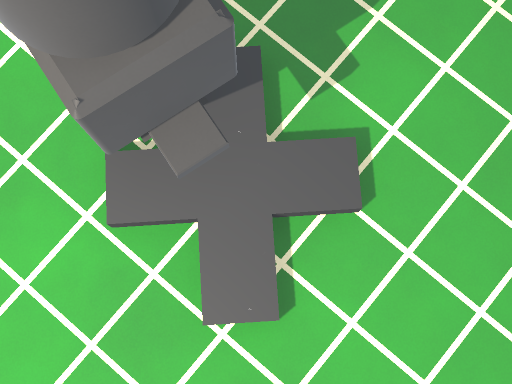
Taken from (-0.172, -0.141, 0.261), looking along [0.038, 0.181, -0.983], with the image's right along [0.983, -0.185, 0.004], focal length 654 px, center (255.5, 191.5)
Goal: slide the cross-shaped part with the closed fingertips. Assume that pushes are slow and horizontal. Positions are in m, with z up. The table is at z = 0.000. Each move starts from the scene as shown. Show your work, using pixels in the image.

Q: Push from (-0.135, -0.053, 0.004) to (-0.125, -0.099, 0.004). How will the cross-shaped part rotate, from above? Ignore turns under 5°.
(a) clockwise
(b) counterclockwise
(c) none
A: Center of mass: (233, 182)
Path: (301, 86) to (349, 188)
Looking along the push, its line passes 0.042 m left of the center of mass.
Pushing on the left turns it clockwise.
Answer: a

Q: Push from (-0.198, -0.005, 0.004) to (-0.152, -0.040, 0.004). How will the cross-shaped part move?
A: Center of mass: (233, 182)
Path: (134, 4) to (256, 62)
Looking along the push, its line passes 0.050 m left of the center of mass.
Pushing on the left turns it clockwise.
Answer: It slides, and turns clockwise by about 20° (seen from above).

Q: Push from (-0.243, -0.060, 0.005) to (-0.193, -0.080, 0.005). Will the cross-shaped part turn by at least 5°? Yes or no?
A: Center of mass: (233, 182)
Path: (44, 147) to (173, 172)
Looking along the push, its line passes 0.001 m right of the center of mass.
That leaves almost no lever to turn it.
Answer: No

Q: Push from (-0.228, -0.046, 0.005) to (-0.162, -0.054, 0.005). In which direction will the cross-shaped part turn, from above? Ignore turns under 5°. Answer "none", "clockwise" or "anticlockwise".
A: Center of mass: (233, 182)
Path: (74, 109) to (238, 99)
Looking along the push, its line passes 0.035 m left of the center of mass.
Pushing on the left turns it clockwise.
Answer: clockwise
